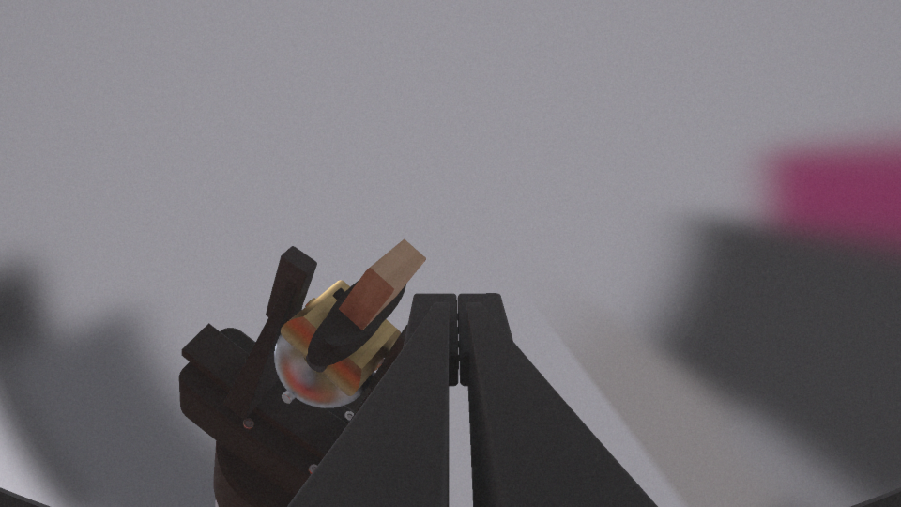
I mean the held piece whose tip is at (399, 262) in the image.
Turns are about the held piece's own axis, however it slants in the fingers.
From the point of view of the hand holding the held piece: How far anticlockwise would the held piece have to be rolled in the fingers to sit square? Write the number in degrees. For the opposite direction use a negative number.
-4
